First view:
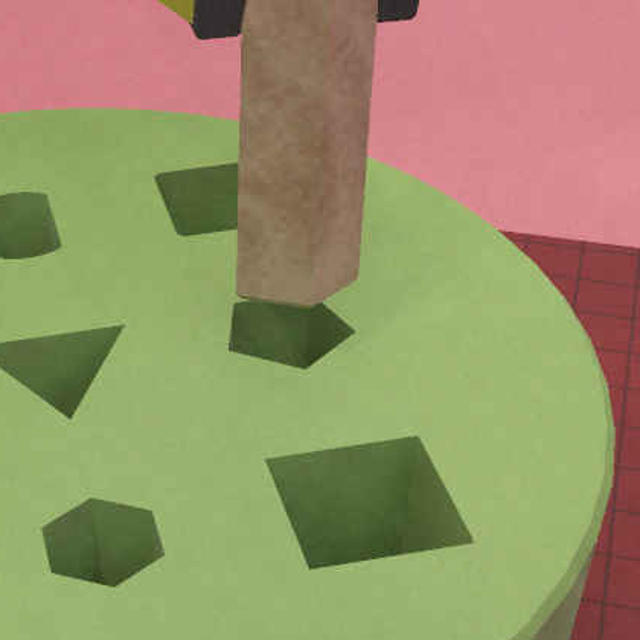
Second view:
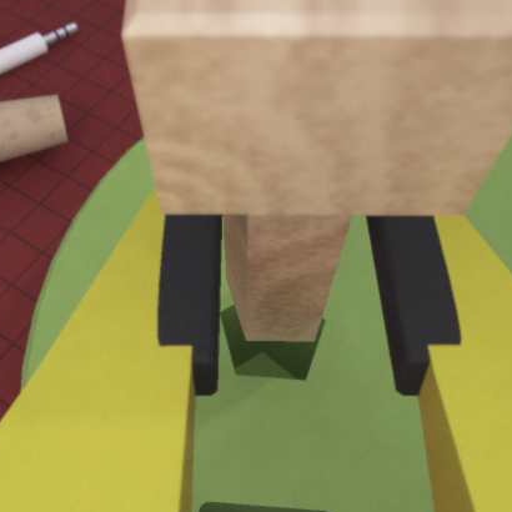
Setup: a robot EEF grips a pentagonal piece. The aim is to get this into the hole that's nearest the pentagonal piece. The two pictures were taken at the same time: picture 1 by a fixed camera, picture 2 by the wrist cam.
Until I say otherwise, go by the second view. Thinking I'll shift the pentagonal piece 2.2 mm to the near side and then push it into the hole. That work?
Not yet. Tilt the pentagonal piece's top 10 deg to the far side, pivoting on its lower end. Twist it 3 deg clockwise, as seen from its top. Then make that move, and slide it straight in.
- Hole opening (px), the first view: (286, 328)
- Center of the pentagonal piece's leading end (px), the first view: (290, 284)
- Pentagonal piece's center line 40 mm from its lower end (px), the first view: (301, 27)
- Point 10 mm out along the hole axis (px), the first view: (289, 277)
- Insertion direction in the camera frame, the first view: [0.05, 0.71, 0.70]
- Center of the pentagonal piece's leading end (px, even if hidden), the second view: (279, 297)
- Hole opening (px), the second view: (272, 332)
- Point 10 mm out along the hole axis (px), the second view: (276, 308)
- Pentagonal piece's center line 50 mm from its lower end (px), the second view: (295, 165)
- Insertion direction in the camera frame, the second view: [-0.04, 0.67, 0.74]
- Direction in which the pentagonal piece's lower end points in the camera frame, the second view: [0.01, 0.54, 0.84]
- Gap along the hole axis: 10.2 mm
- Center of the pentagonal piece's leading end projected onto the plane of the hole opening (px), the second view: (274, 322)
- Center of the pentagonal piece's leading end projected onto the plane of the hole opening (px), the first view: (287, 336)
